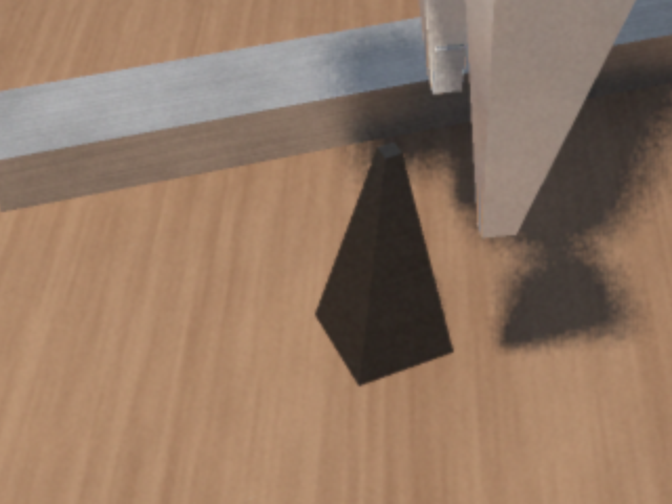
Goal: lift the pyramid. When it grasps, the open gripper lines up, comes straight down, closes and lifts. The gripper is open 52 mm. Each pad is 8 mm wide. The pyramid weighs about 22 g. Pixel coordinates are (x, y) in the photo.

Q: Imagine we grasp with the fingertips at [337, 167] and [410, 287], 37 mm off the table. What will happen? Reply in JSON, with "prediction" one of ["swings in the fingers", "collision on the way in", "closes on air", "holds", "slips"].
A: {"prediction": "holds"}
